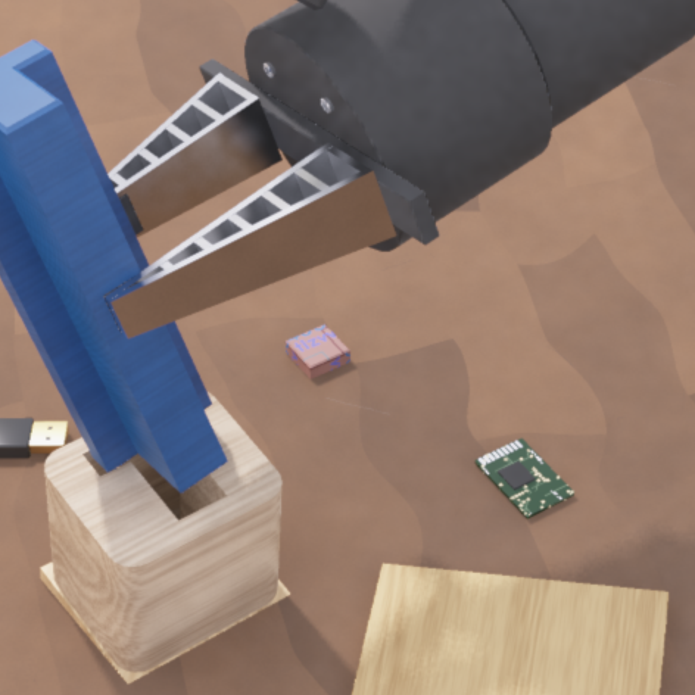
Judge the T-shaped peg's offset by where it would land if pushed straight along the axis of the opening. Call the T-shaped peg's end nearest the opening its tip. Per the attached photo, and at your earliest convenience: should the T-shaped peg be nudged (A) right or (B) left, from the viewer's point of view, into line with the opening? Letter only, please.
B
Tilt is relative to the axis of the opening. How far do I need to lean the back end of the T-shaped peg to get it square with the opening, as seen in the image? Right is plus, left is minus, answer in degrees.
19°
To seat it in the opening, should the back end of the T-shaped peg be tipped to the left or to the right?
right
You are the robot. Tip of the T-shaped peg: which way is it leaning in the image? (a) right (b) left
a
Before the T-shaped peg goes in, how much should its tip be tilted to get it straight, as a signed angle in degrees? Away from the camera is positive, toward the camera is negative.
+10°
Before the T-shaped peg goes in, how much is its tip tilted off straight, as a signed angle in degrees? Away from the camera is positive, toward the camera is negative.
-10°
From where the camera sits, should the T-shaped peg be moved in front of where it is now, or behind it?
behind
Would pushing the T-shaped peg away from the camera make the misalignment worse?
No
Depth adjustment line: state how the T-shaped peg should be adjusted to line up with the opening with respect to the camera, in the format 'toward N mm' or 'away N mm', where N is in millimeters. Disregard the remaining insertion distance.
away 1.5 mm
